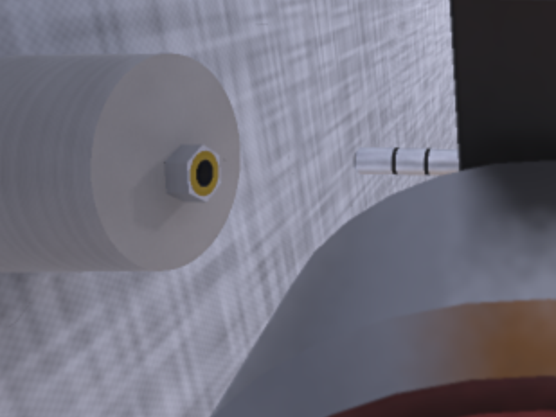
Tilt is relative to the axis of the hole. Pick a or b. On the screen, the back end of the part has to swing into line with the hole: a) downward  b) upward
b
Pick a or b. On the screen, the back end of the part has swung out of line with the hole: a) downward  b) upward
a
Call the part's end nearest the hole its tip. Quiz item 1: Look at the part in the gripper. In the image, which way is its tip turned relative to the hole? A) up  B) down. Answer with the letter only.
A
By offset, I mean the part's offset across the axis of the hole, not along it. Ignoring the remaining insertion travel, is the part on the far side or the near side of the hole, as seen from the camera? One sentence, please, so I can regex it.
It is on the near side.
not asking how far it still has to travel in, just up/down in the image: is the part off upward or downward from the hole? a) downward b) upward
b
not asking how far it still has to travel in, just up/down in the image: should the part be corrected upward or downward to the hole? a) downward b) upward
a
